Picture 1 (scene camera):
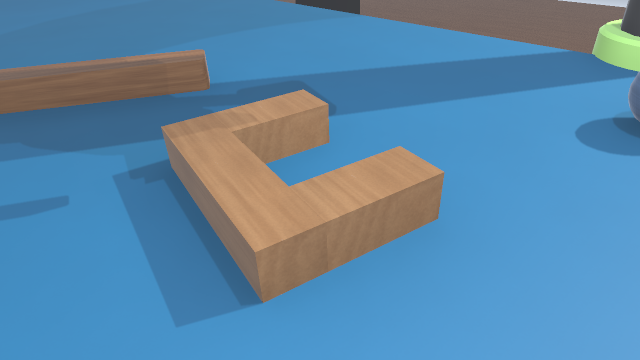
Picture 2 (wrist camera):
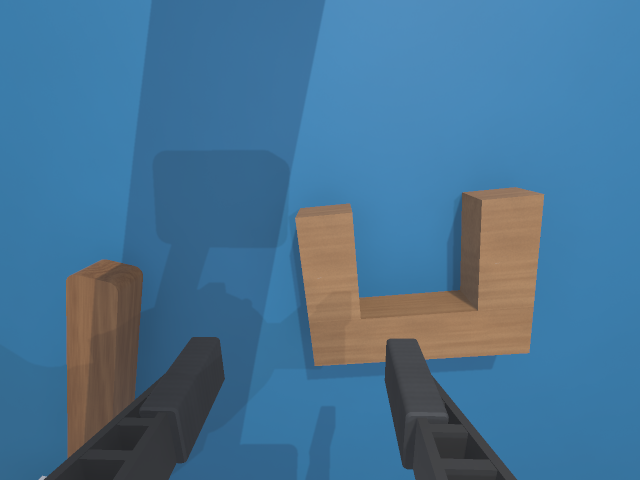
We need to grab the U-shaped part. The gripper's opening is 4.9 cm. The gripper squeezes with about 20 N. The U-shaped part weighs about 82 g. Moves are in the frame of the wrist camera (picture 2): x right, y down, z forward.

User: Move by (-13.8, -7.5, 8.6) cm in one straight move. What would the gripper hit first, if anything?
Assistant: The table

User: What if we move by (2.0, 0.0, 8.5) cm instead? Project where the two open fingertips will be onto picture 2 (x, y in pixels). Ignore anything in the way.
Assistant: (303, 303) and (390, 303)

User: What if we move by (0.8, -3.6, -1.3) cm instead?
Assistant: (237, 241) and (425, 240)
